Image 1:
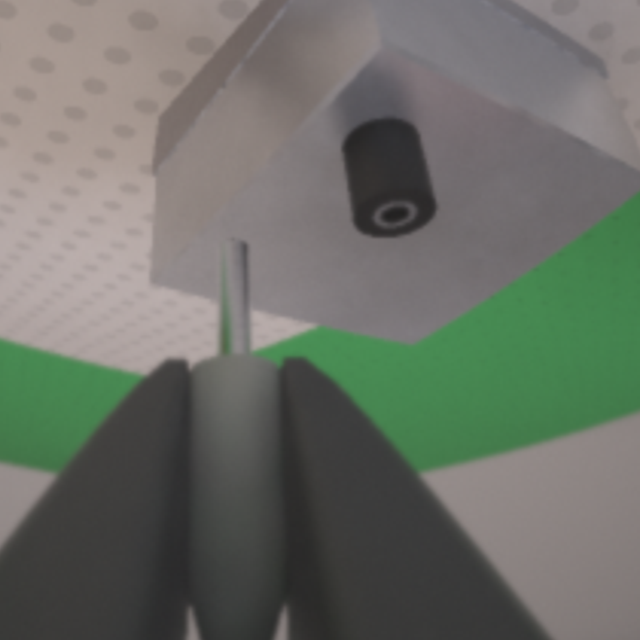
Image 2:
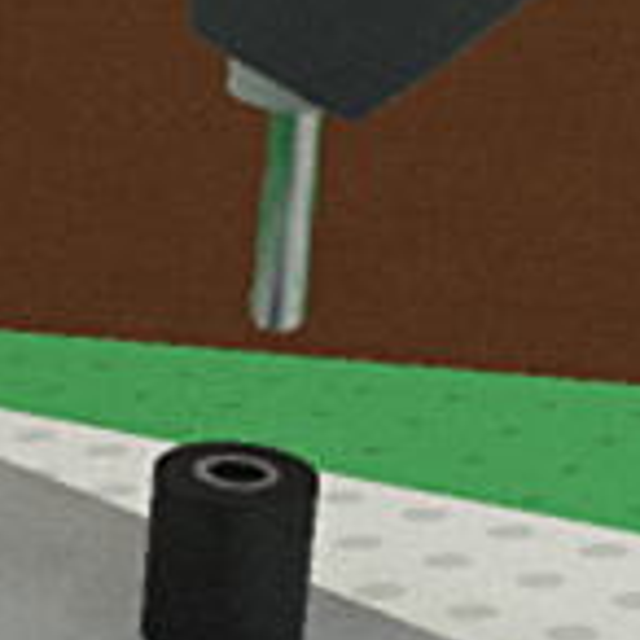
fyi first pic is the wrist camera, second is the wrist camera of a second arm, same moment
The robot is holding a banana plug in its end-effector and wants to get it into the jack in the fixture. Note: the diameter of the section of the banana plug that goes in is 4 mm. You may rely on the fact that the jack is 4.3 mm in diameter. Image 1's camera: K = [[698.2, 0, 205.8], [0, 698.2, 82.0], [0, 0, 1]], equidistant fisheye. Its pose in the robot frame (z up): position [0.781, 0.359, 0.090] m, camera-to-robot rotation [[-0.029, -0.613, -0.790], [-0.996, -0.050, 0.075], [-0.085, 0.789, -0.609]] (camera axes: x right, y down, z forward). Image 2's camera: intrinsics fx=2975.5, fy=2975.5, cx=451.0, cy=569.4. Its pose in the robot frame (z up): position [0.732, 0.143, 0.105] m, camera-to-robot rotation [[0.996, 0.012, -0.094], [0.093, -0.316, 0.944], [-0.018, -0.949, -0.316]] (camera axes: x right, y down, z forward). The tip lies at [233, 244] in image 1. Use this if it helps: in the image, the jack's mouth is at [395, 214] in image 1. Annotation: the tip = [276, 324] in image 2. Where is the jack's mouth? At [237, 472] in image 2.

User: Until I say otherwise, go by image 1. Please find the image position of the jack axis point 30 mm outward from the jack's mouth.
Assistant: [430, 426]
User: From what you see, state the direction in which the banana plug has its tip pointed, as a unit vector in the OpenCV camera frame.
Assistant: [0.01, -0.70, 0.72]
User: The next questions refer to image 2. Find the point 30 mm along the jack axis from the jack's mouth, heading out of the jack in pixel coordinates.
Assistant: [276, 51]
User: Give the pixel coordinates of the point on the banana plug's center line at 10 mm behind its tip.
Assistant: [288, 198]
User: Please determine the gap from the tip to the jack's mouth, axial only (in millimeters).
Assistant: 3.5 mm
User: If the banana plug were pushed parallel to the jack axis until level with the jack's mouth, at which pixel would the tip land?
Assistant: [272, 367]
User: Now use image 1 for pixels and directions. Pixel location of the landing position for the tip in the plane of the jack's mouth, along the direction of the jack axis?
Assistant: [233, 222]
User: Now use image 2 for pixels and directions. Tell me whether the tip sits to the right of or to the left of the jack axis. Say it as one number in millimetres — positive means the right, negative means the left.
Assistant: 1.8
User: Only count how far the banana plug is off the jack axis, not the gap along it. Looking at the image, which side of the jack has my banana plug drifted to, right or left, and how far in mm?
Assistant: Right, 1.8 mm
